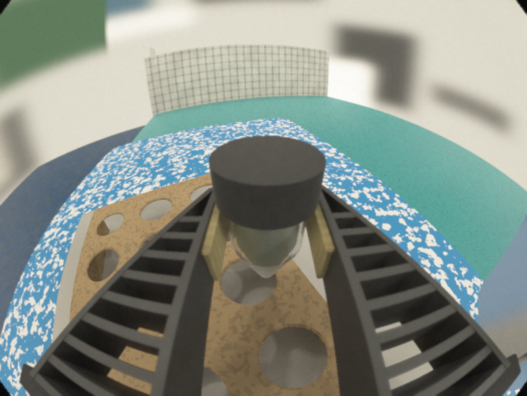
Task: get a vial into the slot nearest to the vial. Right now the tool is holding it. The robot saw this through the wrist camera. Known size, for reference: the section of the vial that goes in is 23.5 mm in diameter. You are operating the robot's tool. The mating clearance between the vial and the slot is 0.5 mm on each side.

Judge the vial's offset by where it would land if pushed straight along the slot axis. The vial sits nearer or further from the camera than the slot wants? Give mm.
Nearer, 1 mm.

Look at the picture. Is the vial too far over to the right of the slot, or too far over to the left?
right

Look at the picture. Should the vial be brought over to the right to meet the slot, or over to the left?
left

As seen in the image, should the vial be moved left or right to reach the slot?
Left
